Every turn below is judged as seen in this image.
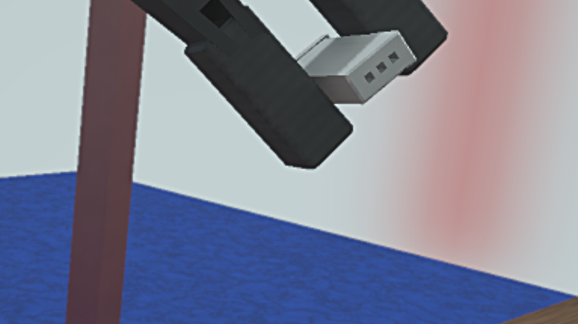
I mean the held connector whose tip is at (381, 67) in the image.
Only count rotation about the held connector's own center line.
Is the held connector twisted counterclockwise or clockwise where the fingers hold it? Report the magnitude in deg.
Clockwise, 5.8 degrees
